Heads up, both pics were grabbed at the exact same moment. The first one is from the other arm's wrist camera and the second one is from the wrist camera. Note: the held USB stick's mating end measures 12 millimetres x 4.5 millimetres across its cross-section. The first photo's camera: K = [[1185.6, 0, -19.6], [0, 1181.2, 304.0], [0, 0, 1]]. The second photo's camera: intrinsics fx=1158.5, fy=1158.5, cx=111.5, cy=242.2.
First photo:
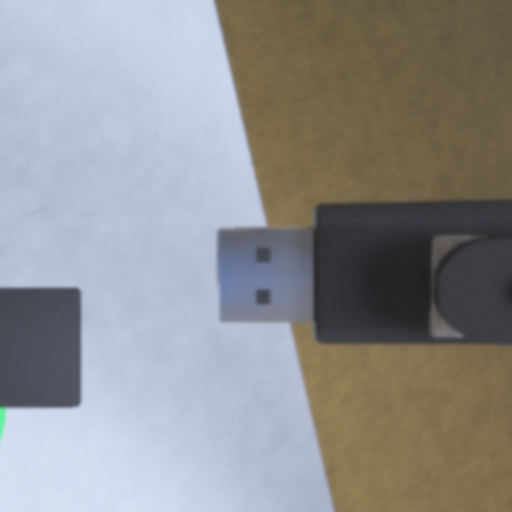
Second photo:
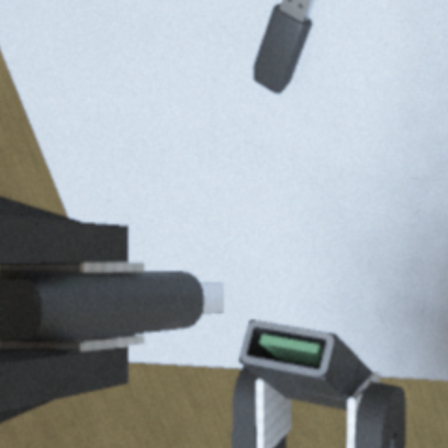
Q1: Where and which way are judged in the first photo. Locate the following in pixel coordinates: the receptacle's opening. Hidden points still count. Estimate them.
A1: (75, 346)
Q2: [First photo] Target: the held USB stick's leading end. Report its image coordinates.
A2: (217, 274)
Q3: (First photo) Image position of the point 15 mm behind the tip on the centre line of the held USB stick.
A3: (338, 273)
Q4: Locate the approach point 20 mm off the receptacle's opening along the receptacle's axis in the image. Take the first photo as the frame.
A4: (227, 345)
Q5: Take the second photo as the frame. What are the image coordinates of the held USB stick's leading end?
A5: (187, 296)
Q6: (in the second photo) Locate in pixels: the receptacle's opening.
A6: (286, 347)
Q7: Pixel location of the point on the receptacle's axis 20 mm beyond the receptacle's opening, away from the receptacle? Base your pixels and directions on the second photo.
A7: (240, 308)
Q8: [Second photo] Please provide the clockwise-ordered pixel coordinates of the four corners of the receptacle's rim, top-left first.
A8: (253, 326), (327, 339), (320, 370), (245, 356)
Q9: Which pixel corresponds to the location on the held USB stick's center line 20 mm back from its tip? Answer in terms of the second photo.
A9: (118, 300)
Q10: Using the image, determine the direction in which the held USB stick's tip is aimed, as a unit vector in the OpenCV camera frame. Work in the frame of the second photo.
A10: [0.52, 0.01, 0.86]
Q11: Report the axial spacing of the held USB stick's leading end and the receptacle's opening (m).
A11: 0.019
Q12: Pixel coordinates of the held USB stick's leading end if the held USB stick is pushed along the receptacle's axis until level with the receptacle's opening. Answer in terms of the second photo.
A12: (233, 334)
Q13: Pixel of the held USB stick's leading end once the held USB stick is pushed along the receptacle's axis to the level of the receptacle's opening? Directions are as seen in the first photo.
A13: (74, 274)
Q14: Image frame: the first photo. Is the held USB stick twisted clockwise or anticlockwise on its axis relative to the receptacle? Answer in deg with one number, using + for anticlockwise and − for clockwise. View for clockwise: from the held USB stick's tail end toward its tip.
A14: +7.6
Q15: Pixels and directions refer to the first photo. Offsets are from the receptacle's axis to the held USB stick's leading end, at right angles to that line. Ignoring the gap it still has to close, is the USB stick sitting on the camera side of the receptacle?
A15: No
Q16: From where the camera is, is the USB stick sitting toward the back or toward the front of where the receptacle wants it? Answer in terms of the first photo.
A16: back
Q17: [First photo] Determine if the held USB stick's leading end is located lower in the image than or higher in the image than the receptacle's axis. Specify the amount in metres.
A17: 0.009 m higher
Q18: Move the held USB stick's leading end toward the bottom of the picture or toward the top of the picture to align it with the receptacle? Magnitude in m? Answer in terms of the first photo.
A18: 0.009 m down
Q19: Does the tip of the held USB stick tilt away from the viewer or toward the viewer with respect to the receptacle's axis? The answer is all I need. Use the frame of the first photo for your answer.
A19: Away
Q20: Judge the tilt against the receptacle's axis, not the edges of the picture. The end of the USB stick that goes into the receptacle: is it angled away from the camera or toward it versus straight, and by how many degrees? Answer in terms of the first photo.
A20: Away from the camera, 20.2°
